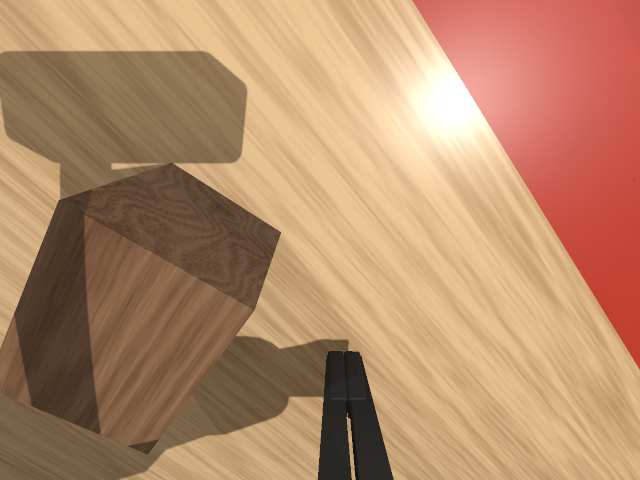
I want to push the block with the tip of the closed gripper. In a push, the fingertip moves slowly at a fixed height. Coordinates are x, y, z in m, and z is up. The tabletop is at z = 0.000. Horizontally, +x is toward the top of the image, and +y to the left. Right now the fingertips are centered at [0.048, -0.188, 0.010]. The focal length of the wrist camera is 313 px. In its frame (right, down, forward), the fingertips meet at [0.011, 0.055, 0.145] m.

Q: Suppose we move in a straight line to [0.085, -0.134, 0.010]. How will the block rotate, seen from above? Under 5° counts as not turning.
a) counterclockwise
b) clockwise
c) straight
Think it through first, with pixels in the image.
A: The push goes from [343, 359] to [217, 290].
In the image, it goes mostly left.
The center of mass is at [160, 295]. Projected to the push's height, it's at [182, 270].
The push's line passes through the center of mass.
Pushing left, through the center of mass, slides it with almost no turn.
Answer: c

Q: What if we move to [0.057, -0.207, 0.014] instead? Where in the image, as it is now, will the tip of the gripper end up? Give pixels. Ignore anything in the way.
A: [387, 351]

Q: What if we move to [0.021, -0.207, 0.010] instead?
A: [380, 403]

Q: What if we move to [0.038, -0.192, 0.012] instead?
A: [351, 381]

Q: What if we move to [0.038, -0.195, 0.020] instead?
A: [360, 394]
